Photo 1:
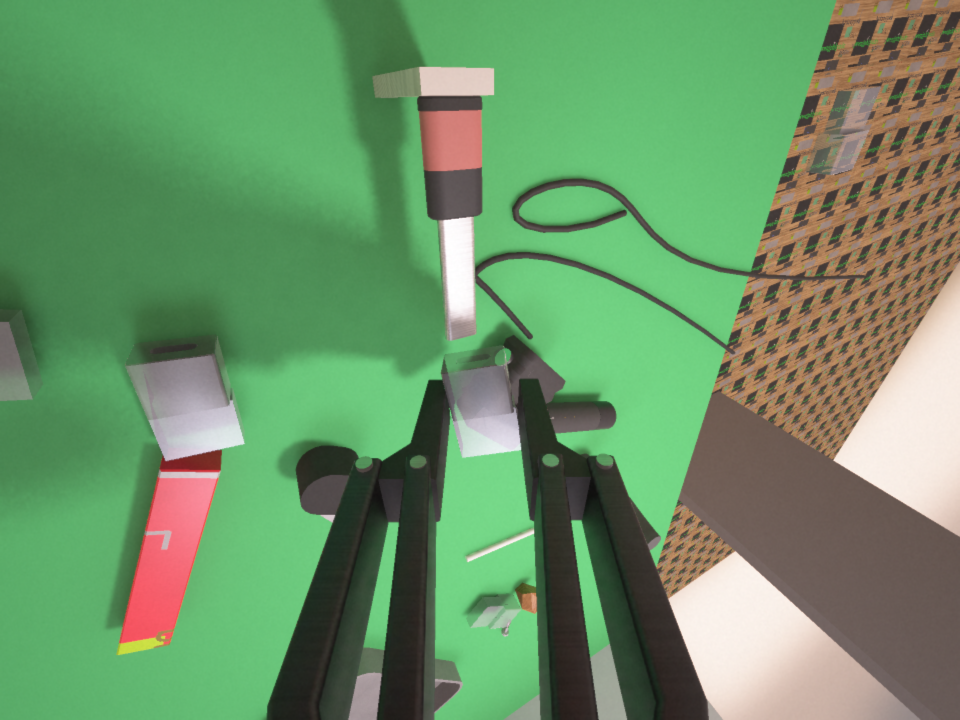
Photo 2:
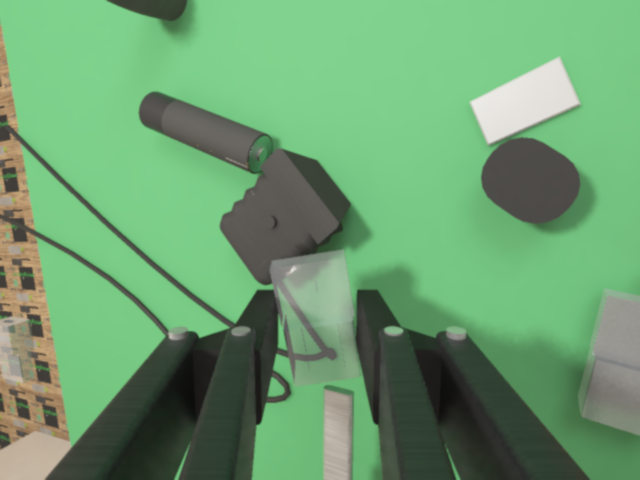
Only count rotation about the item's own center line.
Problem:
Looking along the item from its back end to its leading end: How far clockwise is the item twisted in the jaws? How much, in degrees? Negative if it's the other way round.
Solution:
0

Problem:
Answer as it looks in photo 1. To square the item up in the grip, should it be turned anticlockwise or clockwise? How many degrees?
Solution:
0°

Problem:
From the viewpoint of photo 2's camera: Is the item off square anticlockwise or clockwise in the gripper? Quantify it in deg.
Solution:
0°
